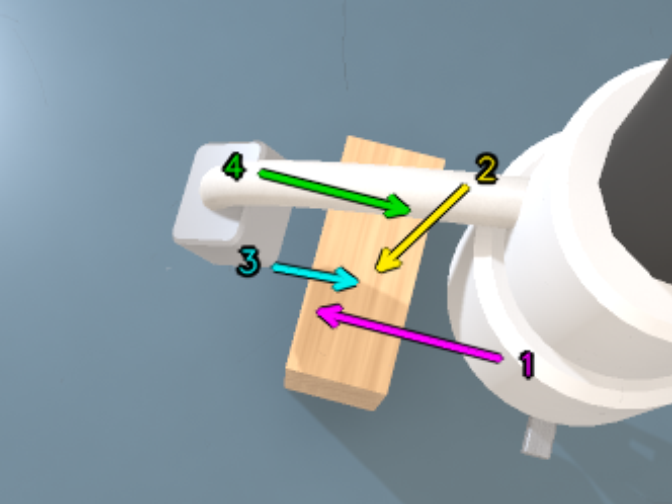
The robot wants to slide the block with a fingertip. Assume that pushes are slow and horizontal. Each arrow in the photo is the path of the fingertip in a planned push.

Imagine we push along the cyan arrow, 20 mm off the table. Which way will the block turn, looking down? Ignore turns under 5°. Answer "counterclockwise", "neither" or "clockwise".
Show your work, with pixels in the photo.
The push goes from (275, 267) to (353, 282).
In the photo, it goes mostly right.
The center of mass is at (361, 278). Projected to the push's height, it's at (359, 283).
The push's line passes through the center of mass.
Pushing right, through the center of mass, slides it with almost no turn.
Answer: neither
